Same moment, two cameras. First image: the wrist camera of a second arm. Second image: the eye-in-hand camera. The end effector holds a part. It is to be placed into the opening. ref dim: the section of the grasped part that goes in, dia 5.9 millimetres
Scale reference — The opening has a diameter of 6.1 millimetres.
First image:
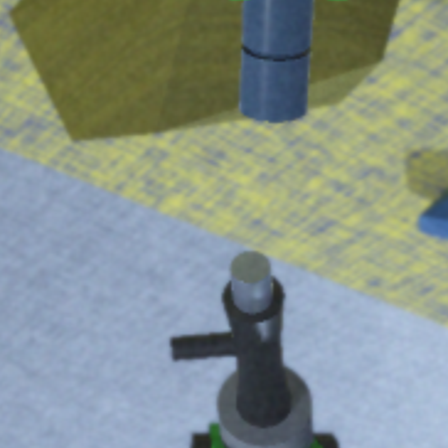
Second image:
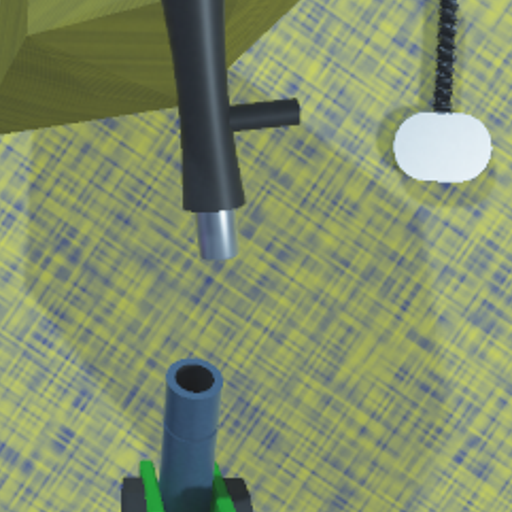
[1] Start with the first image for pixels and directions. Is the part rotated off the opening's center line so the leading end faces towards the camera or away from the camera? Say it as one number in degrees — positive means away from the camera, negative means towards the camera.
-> -24
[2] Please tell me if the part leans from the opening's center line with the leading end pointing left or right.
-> left
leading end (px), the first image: [250, 266]
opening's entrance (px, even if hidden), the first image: [273, 108]
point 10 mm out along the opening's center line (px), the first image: [269, 176]
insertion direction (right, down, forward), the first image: [0.00, -0.89, -0.46]
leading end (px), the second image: [219, 255]
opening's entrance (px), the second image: [194, 378]
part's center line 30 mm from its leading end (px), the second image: [198, 50]
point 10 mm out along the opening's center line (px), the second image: [198, 329]
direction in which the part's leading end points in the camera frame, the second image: [0.12, 0.99, 0.11]
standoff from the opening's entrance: 24.2 mm
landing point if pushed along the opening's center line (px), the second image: [207, 378]
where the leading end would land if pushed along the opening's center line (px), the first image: [257, 108]
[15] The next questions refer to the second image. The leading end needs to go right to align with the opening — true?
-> no
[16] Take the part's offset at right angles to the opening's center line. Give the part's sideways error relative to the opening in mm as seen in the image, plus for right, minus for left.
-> +2.0 mm
